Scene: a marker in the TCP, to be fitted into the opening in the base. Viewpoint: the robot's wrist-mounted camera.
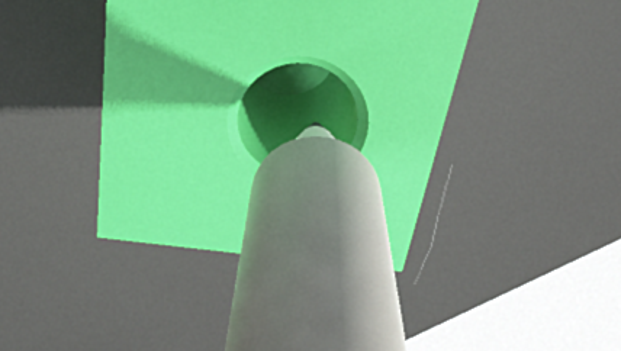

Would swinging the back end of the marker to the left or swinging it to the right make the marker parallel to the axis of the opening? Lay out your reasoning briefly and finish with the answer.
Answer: Leading end at (315, 127)
50 mm back along its center line: (315, 295)
If it were straight, that would be at (347, 315)
The difference has a component of 28.9 px to the left
At about 9.27 px/mm, that's 28.9 / 9.27 = 3.1 mm
Its back end leans asin(3.1 / 50) = 4° that way, so its leading end points to the right
=> right
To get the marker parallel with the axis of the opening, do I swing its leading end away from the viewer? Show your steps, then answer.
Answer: If it were straight, the marker would be seen about 24° from end-on
It's seen about 21° from end-on
Its back end leans 24 - 21 = 3° toward the viewer, so its leading end points away from the viewer
=> no
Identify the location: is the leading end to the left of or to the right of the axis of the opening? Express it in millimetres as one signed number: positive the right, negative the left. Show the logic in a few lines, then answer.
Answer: Leading end at (315, 127), opening at (298, 125)
Gap along the axis ≈ 7.0 mm
Pushed straight in, it lands at (312, 109)
Its miss has a component of 16.5 px to the right
Scale that way ≈ 5.96 px/mm
Offset = 16.5 / 5.96 = 2.8 mm
=> 2.8
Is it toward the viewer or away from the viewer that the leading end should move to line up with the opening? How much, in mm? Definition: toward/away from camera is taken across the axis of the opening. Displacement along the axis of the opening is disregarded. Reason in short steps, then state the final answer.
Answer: Leading end at (315, 127), opening at (298, 125)
Gap along the axis ≈ 7.0 mm
Pushed straight in, it lands at (312, 109)
Its miss has a component of 13.1 px toward the viewer
Scale that way ≈ 5.56 px/mm
Offset = 13.1 / 5.56 = 2.4 mm
=> away, 2.4 mm
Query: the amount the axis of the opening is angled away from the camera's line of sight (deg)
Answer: 24 degrees
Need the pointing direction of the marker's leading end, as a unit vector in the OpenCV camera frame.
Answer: [0.00, -0.51, 0.86]
